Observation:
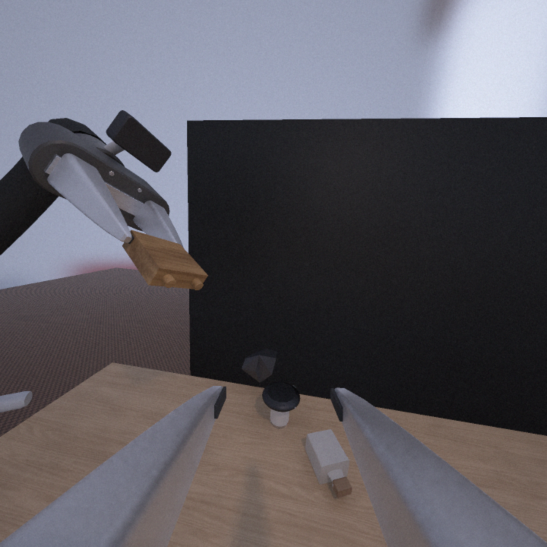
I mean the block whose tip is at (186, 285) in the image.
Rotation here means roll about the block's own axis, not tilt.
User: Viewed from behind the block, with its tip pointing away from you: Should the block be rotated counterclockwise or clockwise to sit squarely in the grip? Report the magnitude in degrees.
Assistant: counterclockwise, 7°
